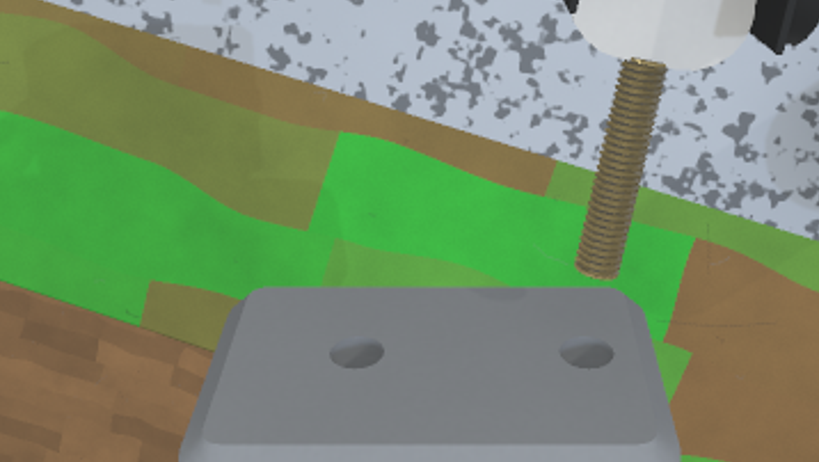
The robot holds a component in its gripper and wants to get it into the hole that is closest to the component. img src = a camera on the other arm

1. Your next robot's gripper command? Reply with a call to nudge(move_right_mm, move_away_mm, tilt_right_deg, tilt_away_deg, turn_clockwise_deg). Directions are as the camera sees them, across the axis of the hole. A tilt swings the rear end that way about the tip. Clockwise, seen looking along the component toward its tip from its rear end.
nudge(-0.6, -4.0, -10, -9, 0)
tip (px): (595,270)
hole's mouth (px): (586,352)
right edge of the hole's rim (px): (613,354)
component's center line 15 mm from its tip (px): (627,137)
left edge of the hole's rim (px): (559,350)
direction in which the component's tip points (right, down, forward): [-0.20, 0.96, 0.19]
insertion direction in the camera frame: [0.00, 0.94, 0.33]
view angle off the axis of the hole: 55°
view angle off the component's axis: 69°
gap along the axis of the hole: 7 mm
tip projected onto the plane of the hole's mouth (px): (593,331)
